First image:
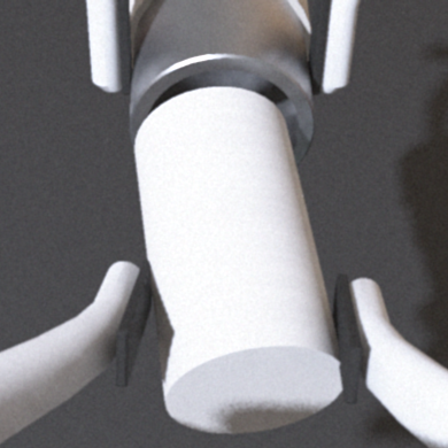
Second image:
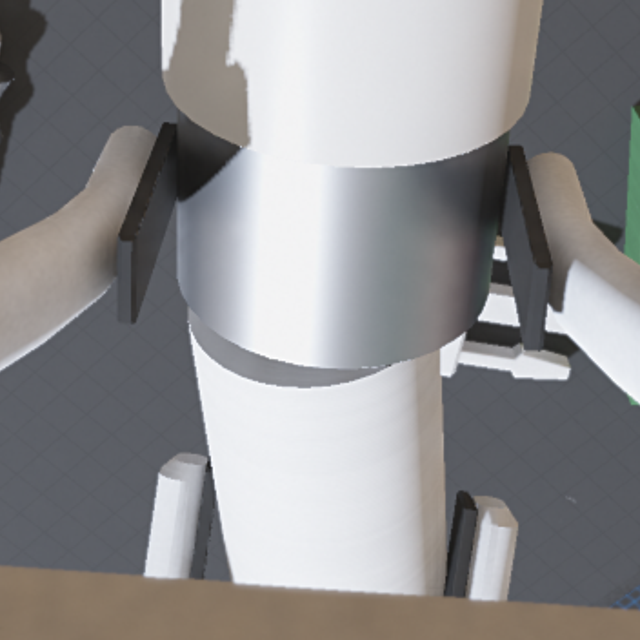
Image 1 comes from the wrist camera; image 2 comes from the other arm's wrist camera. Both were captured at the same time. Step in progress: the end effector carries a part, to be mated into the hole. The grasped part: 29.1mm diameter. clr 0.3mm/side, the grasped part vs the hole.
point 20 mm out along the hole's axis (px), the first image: x=225, y=207
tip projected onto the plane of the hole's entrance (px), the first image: x=211, y=131
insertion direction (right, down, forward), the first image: [-0.02, -0.79, 0.62]

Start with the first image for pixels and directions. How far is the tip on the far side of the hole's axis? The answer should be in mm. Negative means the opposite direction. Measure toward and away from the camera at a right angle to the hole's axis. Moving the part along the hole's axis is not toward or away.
0
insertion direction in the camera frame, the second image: [0.05, -0.85, -0.53]

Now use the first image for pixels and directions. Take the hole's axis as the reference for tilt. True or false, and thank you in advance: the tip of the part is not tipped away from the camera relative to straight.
True
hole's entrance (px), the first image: x=222, y=132
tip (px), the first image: x=211, y=143
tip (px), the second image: x=312, y=300
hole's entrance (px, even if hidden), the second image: x=333, y=274
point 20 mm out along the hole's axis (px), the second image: x=324, y=409
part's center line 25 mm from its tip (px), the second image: x=327, y=451
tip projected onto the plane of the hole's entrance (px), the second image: x=314, y=274
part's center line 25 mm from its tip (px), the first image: x=230, y=249
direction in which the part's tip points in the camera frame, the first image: [-0.13, -0.84, 0.53]
